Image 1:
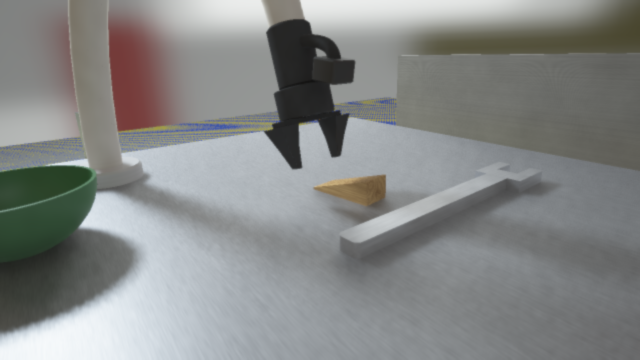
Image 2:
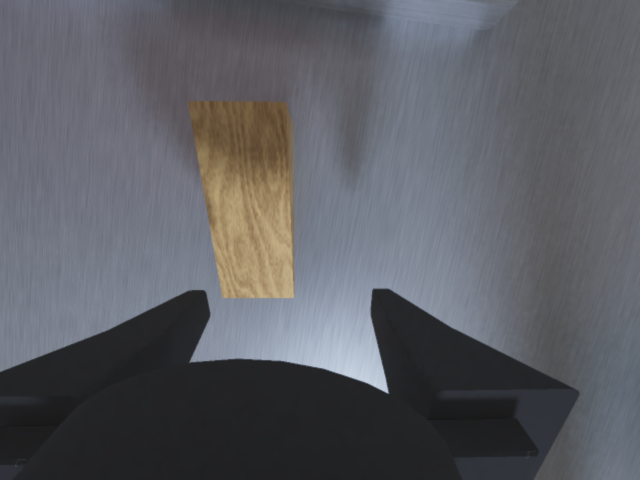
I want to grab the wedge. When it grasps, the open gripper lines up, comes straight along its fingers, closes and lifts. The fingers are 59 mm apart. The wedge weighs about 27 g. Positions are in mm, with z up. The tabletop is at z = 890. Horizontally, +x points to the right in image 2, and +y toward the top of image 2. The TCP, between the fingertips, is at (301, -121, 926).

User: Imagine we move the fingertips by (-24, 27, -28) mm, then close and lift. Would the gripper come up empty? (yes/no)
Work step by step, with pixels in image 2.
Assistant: Open fingertips: (176, 223) and (306, 222)
Their height above the table: 8 mm
Way in: clear.
The fingers overlap it by 6 mm from their tips.
Width at the pads: 35 mm
Once gripped, the pads press on it head-on.
Weight: about 27 g
Center of mass: (251, 189)
The pads can hold that.
Answer: no

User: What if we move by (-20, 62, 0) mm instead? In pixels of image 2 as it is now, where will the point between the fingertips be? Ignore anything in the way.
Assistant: (226, 121)

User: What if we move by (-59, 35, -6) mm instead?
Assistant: (129, 204)

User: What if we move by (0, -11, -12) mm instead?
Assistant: (293, 316)

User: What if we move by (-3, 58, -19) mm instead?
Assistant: (285, 146)

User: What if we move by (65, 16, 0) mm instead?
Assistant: (471, 259)
